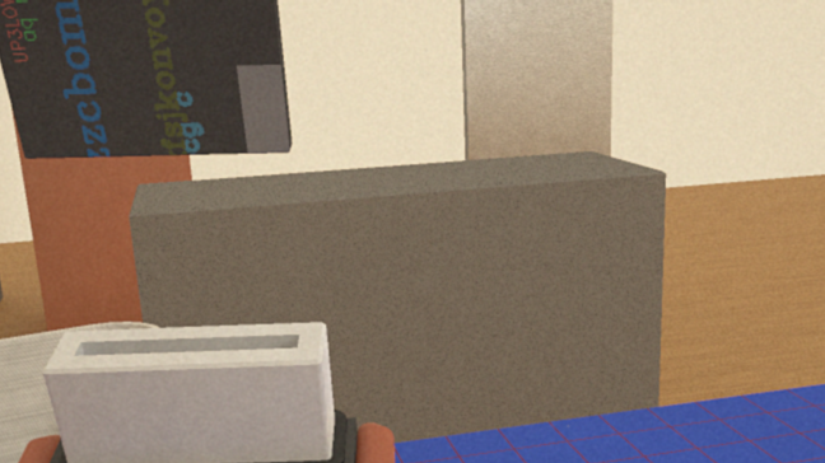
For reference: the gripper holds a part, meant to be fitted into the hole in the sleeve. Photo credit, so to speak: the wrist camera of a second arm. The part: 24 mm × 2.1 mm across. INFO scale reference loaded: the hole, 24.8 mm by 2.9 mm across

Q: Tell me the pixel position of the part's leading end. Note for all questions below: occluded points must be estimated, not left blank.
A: [160, 152]
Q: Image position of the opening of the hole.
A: [188, 345]
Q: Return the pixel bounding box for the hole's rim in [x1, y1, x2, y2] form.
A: [73, 334, 299, 356]
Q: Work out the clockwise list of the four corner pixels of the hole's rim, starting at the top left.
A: [80, 342], [299, 334], [297, 348], [73, 356]
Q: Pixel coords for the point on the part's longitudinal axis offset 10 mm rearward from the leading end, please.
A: [140, 43]
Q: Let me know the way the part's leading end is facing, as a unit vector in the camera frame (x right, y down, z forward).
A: [0.02, 0.85, 0.53]
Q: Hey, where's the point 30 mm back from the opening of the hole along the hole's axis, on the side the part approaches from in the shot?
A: [141, 83]
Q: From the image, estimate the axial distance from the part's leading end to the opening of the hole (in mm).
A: 26 mm
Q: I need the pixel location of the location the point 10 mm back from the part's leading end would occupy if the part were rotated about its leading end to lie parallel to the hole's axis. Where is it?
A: [140, 42]
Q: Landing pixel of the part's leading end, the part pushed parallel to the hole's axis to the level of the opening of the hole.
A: [201, 385]
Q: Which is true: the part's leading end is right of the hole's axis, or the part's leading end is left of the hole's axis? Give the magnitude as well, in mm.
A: right, 1 mm
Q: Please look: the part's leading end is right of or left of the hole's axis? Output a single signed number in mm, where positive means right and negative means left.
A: 1
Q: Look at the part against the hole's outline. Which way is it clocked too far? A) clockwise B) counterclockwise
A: A
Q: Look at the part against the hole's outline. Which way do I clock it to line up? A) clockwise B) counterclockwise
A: B
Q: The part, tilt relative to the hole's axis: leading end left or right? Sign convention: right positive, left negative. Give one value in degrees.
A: 0
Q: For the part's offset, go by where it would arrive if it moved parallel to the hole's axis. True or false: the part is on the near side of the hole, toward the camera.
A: True
